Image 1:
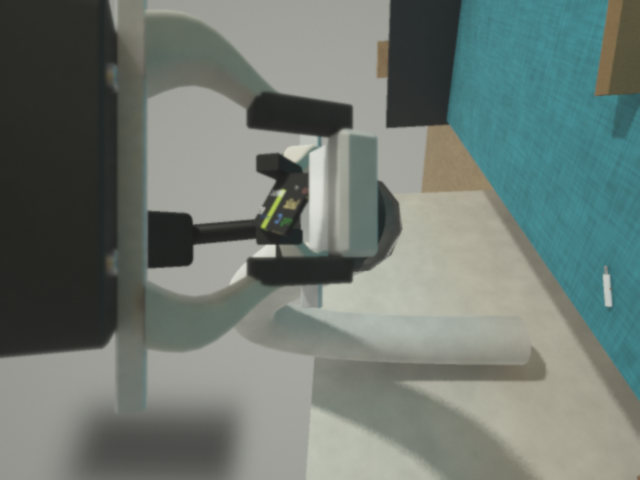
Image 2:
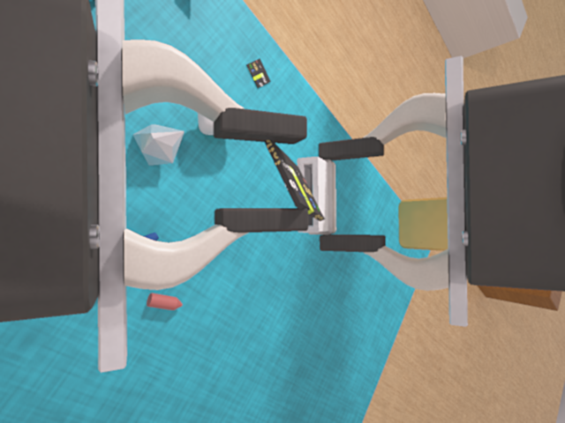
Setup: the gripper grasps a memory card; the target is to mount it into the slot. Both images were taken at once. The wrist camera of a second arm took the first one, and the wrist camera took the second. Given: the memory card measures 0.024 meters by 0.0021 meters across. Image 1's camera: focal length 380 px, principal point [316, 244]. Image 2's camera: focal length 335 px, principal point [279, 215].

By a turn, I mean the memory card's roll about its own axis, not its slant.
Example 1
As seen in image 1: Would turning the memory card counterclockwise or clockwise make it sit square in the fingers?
counterclockwise
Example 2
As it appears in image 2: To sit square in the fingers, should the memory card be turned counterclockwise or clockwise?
clockwise
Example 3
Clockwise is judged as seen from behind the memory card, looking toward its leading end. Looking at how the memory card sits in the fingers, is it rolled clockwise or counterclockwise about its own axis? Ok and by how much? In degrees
28 degrees counterclockwise
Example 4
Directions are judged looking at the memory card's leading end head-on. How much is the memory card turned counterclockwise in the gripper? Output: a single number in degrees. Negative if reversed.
-28
